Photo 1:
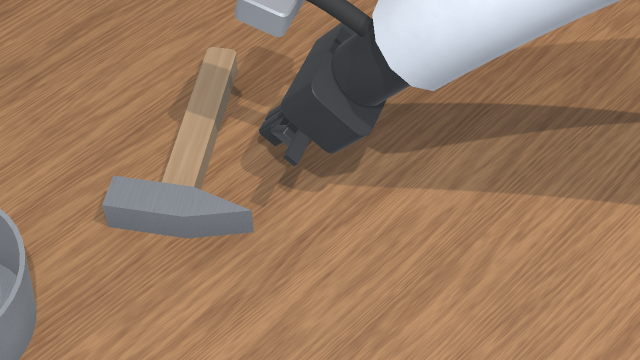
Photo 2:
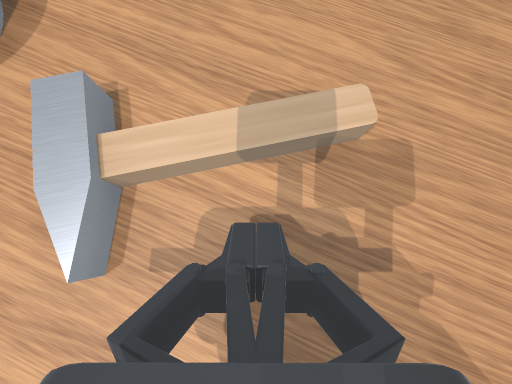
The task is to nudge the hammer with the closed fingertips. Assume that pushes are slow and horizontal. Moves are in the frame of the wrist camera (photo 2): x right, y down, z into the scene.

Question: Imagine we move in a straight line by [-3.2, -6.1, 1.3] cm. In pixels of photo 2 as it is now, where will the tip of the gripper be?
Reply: [198, 124]

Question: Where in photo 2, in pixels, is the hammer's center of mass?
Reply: [94, 157]

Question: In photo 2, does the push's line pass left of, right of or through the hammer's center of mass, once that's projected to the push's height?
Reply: Right of it

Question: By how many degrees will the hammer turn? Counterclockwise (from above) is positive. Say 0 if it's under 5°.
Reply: 20

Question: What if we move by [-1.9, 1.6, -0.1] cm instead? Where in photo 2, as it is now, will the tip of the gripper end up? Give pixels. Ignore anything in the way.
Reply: [218, 271]
